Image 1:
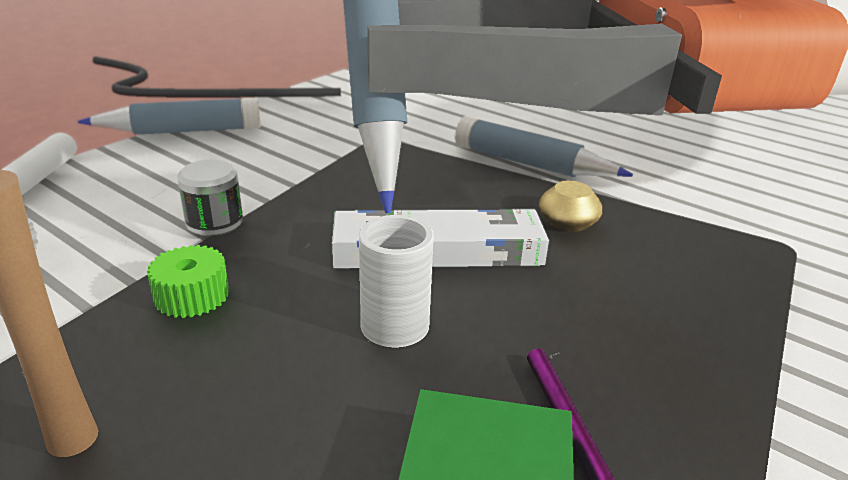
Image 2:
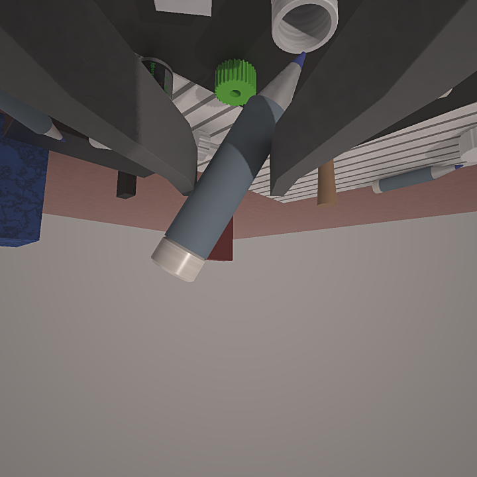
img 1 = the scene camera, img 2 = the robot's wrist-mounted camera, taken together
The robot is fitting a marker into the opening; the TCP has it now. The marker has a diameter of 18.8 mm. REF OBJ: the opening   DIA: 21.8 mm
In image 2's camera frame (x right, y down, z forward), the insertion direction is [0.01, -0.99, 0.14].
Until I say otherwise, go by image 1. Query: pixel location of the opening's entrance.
(396, 233)
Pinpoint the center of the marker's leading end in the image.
(388, 213)
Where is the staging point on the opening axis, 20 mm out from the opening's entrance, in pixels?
(396, 183)
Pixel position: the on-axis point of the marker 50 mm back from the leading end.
(376, 68)
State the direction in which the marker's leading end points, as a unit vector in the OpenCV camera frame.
[0.08, 1.00, 0.05]
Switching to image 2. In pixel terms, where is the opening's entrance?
(304, 29)
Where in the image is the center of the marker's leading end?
(303, 53)
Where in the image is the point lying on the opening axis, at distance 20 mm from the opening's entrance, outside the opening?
(305, 72)
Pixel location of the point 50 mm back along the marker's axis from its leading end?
(244, 151)
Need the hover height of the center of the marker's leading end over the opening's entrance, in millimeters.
8.7 mm
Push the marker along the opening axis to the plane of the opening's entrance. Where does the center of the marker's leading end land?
(303, 35)
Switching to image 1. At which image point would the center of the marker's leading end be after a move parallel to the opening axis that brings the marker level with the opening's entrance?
(387, 234)
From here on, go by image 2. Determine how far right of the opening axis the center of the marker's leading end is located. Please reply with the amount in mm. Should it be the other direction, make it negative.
-0.3
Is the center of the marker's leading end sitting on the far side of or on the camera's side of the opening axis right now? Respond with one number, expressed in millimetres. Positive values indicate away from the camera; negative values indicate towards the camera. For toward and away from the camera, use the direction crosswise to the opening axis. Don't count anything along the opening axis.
3.1
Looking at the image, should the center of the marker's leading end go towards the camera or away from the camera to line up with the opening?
towards
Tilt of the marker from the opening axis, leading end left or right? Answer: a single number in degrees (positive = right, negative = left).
29
